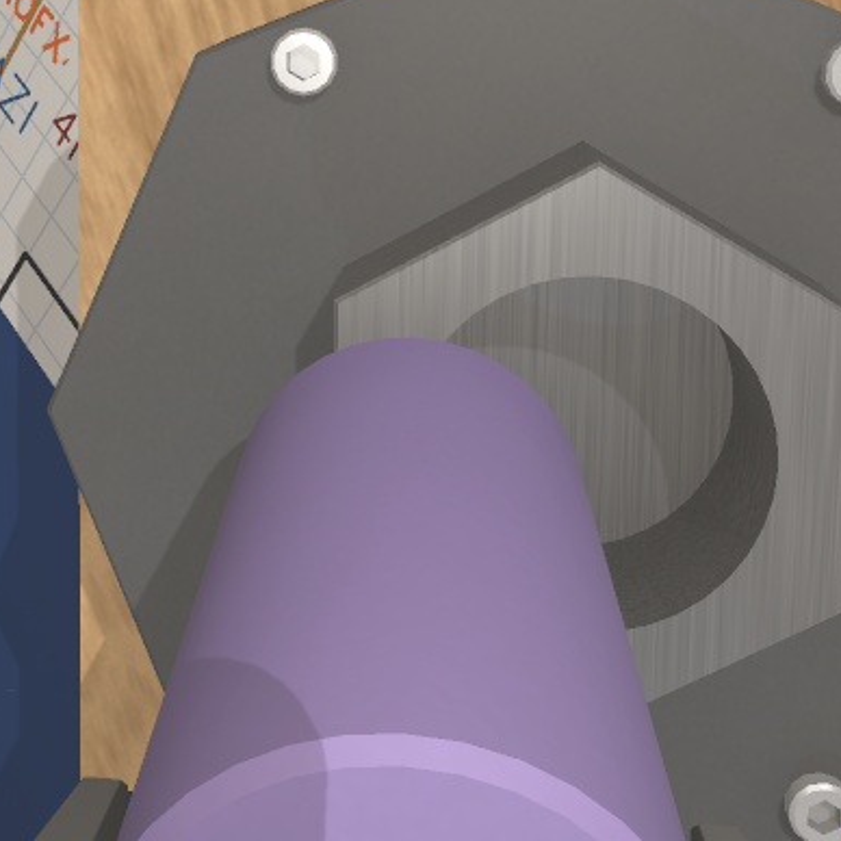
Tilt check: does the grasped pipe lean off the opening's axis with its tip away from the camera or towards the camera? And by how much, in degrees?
1.9° towards
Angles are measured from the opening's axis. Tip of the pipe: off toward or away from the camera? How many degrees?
Toward, 1.9°
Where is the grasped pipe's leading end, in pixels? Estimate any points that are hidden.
(408, 505)
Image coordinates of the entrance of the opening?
(589, 456)
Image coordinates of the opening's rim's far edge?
(612, 631)
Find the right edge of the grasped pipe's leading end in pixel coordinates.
(583, 487)
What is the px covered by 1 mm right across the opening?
11.0
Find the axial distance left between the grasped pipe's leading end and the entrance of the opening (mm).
8.0
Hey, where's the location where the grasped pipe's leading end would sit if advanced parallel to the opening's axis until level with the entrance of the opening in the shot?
(409, 467)
